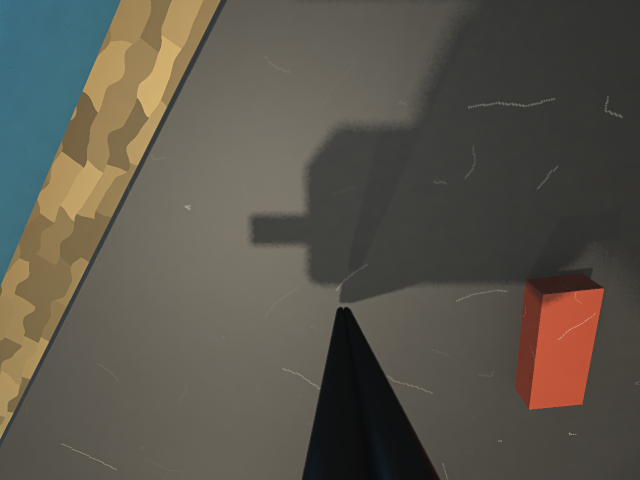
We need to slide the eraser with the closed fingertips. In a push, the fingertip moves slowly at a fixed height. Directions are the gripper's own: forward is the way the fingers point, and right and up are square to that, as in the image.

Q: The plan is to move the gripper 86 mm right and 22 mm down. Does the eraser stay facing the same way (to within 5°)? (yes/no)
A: no

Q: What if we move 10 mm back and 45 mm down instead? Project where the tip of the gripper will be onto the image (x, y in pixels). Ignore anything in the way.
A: (342, 431)
